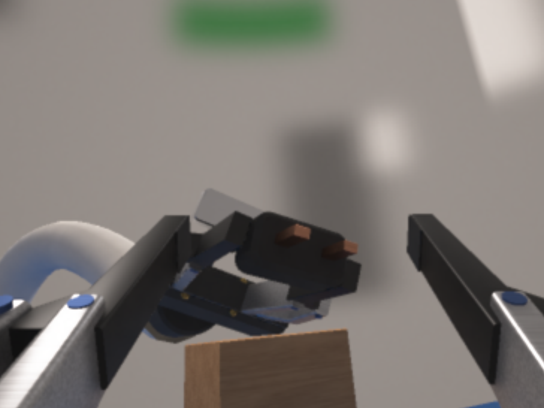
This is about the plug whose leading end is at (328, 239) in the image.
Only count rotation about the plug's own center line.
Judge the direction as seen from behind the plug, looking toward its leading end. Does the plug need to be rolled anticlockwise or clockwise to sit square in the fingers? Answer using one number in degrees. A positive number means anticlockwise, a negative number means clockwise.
7
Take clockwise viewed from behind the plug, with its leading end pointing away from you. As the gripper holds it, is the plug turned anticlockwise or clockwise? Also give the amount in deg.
7° clockwise
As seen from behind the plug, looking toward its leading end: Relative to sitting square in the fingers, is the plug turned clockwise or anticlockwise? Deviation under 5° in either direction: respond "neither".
clockwise
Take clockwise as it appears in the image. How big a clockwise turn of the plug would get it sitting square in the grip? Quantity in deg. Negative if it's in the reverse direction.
7
